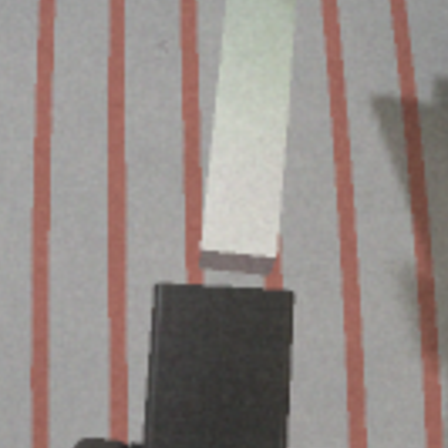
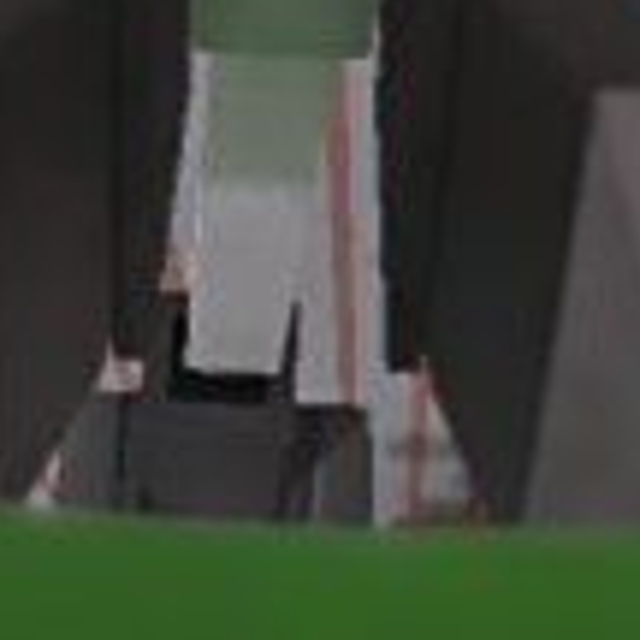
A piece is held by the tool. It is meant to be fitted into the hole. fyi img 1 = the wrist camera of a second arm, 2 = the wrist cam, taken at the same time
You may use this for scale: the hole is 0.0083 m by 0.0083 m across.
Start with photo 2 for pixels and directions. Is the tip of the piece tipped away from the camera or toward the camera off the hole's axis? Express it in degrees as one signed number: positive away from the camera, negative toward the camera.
1

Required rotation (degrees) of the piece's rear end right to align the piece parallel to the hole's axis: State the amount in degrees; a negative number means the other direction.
-2

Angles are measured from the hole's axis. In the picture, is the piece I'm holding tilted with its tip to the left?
Yes
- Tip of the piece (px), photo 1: (236, 263)
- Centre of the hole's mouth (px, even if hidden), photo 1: (223, 302)
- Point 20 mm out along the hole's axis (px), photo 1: (233, 115)
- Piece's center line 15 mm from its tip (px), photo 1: (249, 124)
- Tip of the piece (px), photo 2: (234, 330)
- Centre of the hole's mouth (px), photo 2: (220, 359)
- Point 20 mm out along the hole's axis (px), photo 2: (222, 247)
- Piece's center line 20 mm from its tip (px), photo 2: (249, 214)
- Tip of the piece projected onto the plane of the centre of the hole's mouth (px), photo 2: (233, 352)
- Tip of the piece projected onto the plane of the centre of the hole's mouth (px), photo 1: (234, 304)
